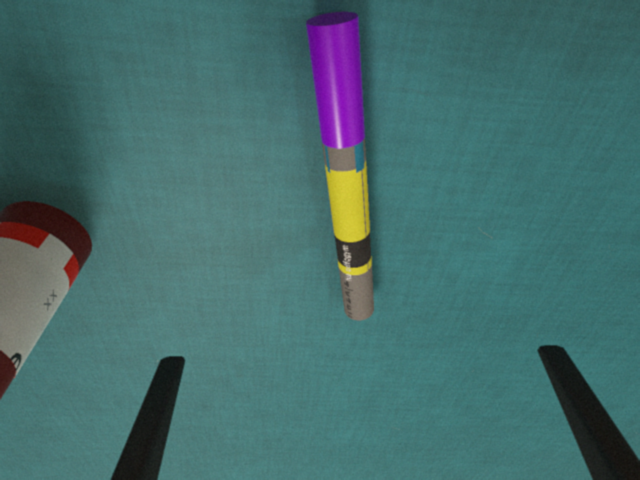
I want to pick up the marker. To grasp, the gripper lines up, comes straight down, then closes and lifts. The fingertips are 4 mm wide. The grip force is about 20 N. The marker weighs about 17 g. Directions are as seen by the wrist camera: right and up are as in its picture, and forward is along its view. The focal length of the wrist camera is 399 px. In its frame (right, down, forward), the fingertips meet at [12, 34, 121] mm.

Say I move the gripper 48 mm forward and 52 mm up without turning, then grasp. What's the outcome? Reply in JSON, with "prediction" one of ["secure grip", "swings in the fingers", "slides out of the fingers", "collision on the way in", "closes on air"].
{"prediction": "secure grip"}
